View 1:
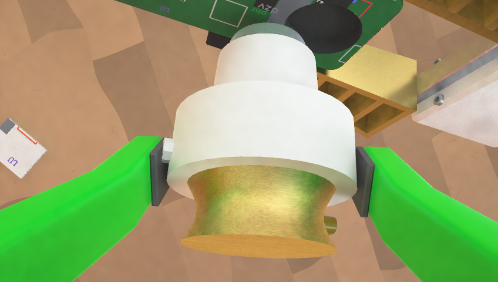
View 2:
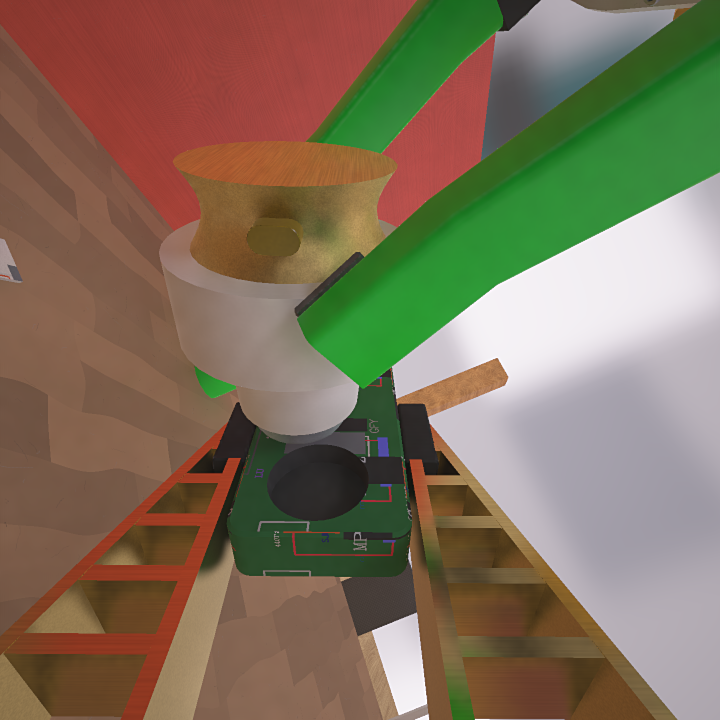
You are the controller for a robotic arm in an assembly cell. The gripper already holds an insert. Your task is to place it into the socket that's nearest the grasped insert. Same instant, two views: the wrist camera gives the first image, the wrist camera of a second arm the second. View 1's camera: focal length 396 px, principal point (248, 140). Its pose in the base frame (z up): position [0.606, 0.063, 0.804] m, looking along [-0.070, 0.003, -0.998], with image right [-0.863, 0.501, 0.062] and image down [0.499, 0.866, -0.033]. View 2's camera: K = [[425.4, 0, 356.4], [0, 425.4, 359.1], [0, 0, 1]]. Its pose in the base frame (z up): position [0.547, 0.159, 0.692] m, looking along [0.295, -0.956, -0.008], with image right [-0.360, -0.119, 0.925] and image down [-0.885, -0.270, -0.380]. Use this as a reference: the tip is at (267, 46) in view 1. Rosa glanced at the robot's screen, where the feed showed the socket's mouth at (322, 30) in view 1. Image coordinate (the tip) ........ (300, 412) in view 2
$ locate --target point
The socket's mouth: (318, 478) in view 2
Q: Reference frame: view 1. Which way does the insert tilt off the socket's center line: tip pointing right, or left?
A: Left
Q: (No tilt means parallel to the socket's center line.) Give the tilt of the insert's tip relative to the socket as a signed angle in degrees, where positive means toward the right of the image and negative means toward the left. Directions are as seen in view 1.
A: -5°
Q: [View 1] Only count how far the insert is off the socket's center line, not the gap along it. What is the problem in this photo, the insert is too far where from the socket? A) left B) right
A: A
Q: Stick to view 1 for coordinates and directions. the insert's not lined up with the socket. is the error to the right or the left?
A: to the left
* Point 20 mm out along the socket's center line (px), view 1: (317, 80)
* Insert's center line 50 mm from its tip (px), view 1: (260, 187)
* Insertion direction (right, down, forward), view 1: [0.14, -0.91, 0.38]
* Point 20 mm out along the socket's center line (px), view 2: (315, 419)
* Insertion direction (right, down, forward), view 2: [-0.01, 0.86, 0.51]
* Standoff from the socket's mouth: 9.0 mm
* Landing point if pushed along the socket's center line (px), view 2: (302, 436)
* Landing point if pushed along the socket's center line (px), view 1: (270, 25)
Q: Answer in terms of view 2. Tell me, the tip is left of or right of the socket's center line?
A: Left
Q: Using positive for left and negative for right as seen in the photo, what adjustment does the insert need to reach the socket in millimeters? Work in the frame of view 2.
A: -3.8 mm
